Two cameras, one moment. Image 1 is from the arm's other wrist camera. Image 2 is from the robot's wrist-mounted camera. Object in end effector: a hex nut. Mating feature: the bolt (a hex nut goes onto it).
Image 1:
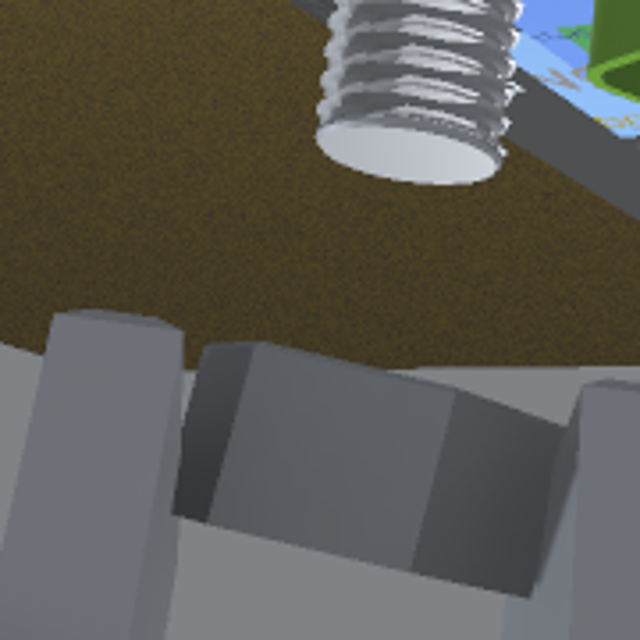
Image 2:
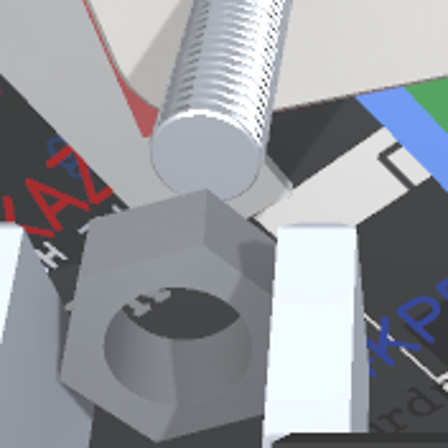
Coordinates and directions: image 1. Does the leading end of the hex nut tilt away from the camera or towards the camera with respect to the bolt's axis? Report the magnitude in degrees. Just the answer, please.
Towards, 6 degrees
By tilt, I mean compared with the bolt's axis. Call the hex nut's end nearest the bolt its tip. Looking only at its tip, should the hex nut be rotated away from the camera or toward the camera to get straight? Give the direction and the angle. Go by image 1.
Away from the camera, 6°
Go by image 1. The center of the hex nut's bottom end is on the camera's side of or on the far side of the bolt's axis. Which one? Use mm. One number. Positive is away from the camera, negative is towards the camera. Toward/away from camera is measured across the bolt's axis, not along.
-3
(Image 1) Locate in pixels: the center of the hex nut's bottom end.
x=388, y=384
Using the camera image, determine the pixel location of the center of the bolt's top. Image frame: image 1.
x=408, y=156
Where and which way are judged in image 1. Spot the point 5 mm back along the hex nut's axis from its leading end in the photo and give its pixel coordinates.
x=362, y=484
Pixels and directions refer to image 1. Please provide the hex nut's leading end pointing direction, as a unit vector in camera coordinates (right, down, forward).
[0.23, -0.97, 0.12]
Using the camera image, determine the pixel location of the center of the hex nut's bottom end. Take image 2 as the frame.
x=183, y=285
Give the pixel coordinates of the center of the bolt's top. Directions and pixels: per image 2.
x=205, y=159
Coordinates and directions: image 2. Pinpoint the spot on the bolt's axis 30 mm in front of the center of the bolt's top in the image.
x=142, y=411
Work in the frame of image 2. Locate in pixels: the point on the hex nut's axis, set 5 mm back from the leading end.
x=180, y=321
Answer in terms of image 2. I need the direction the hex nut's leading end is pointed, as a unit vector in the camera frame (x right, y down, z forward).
[-0.12, -0.53, 0.84]
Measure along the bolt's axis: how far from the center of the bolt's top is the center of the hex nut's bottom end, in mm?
13 mm
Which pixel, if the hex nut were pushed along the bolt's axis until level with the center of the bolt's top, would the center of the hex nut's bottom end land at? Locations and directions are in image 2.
x=205, y=192
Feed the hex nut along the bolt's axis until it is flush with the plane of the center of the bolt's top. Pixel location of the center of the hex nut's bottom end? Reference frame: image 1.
x=420, y=137
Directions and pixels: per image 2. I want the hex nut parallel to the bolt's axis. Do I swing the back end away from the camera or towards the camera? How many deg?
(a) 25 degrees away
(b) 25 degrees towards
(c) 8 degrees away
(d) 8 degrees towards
c
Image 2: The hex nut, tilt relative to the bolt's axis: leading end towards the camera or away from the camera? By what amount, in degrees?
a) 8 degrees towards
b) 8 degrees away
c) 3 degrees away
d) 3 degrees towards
b
